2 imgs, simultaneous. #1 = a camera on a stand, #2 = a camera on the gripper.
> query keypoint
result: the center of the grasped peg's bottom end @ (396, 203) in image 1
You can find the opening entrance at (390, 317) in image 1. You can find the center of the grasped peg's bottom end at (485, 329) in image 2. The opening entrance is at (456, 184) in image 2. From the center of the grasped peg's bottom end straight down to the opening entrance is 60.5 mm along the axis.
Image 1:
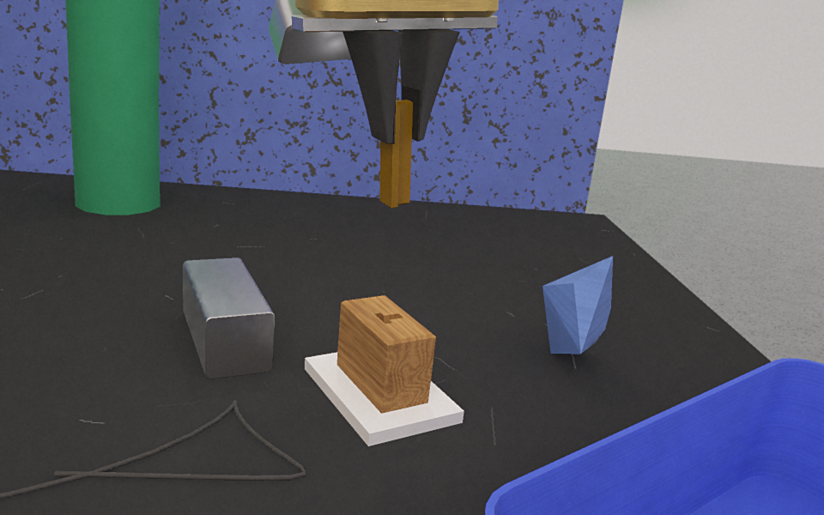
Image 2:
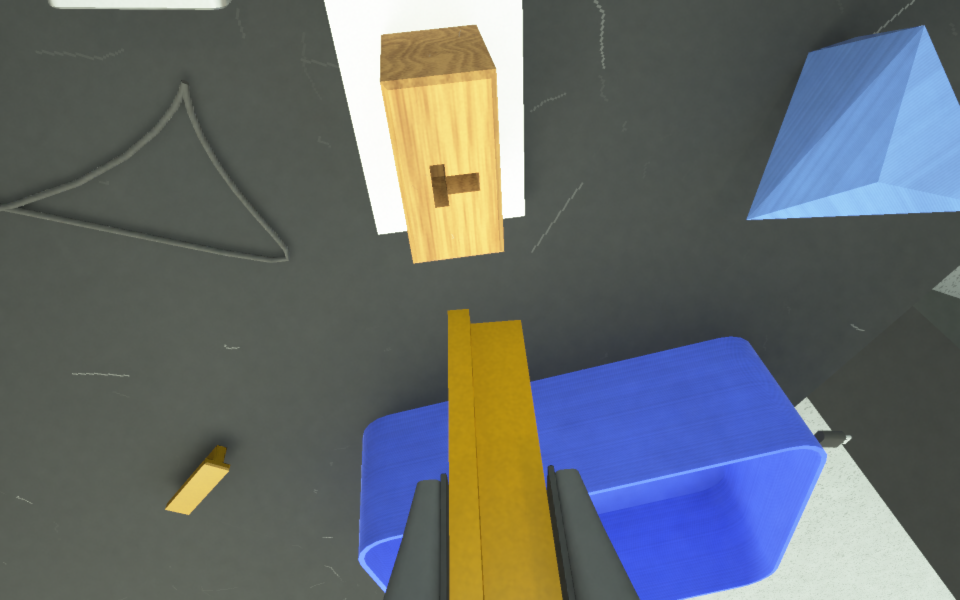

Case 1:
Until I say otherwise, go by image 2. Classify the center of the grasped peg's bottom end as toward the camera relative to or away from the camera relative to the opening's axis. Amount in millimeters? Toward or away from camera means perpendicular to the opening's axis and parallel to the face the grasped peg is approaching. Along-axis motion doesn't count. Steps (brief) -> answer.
Image 2: tip at (485, 329), opening at (456, 184)
Image 1: tip at (396, 203), opening at (390, 317)
Let g be the gap along the axis, d the offset away from image 2's camera, and s the offset to the right in image 2
s ≈ 0.3 mm
In image 2 it looks 26.1 mm out along the axis: 0.5 g + 0.87 d = 26.1
In image 1 it looks 56.7 mm out along the axis: 0.91 g - 0.34 d + 0.24 s = 56.7
Solving: g = 60.5 mm, d = -4.7 mm
Final answer: toward, 4.7 mm
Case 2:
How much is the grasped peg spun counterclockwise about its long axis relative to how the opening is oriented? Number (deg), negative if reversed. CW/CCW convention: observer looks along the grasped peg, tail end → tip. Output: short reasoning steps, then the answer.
Across its tip, its midline runs from (455, 331) to (515, 327)
Matched to the opening, that would run from (455, 331) to (515, 327)
So it's rolled about 0°
Final answer: 0
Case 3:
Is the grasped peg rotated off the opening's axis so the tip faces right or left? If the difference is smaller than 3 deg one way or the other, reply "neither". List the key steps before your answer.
Tip at (485, 329)
30 mm back along its center line: (498, 483)
If it were straight, that would be at (515, 479)
The difference has a component of 18.0 px left
At about 7.17 px/mm, that's 18.0 / 7.17 = 2.5 mm
Its tail end leans asin(2.5 / 30) = 5° that way, so its tip points right
Final answer: right
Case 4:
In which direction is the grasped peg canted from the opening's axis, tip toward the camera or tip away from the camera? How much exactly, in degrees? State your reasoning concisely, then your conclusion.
Tip at (485, 329)
30 mm back along its center line: (498, 483)
If it were straight, that would be at (515, 479)
The difference has a component of 0.6 px away from the camera
At about 3.7 px/mm, that's 0.6 / 3.7 = 0.2 mm
Its tail end leans asin(0.2 / 30) = 0° that way
Final answer: 0 deg
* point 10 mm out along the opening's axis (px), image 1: (392, 299)
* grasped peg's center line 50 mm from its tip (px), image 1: (398, 104)
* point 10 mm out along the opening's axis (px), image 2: (459, 203)
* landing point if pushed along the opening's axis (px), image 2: (454, 169)
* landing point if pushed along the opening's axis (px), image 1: (386, 313)
